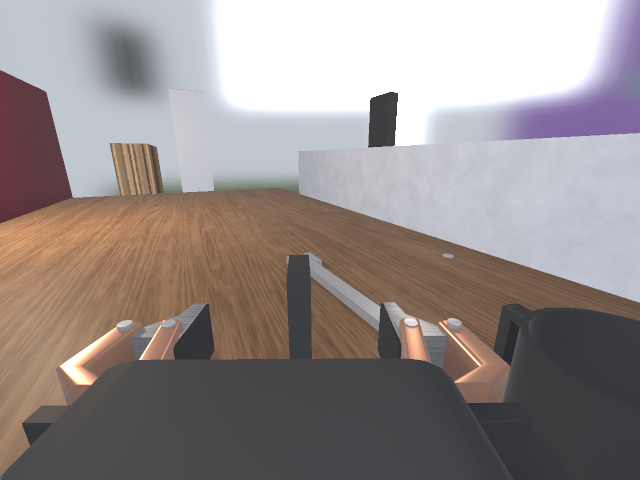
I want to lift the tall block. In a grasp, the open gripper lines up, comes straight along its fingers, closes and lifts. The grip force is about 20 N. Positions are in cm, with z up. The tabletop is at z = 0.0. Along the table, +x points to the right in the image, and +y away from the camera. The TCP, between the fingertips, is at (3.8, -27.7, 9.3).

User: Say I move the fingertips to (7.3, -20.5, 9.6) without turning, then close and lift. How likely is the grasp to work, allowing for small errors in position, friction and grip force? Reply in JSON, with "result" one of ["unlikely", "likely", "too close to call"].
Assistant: {"result": "unlikely"}

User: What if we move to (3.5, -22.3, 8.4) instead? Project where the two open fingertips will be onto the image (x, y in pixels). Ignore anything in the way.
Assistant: (240, 289) and (355, 289)

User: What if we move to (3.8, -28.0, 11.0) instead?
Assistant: (204, 294) and (382, 293)

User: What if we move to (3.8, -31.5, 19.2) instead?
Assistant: (85, 0) and (445, 0)

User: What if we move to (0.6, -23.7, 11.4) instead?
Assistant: (175, 251) and (306, 250)
